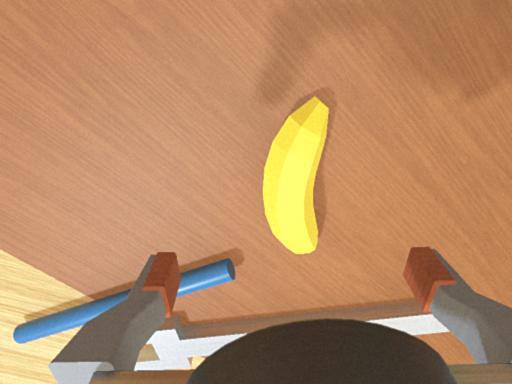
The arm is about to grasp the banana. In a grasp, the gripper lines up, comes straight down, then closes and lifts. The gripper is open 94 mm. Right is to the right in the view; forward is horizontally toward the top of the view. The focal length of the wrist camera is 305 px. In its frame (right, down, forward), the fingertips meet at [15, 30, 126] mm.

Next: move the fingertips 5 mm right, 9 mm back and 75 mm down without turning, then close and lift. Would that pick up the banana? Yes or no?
Yes

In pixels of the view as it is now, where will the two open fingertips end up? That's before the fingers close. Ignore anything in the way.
[212, 194] and [358, 191]

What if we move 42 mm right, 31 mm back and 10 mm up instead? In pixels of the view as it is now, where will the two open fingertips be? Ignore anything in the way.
[278, 335] and [494, 331]

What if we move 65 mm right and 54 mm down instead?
[312, 198] and [478, 195]

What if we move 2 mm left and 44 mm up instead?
[140, 374] and [466, 368]

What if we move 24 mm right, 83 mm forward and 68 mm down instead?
[238, 35] and [436, 30]

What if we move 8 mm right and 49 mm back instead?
[207, 340] and [398, 337]

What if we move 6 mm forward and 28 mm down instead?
[189, 215] and [383, 211]
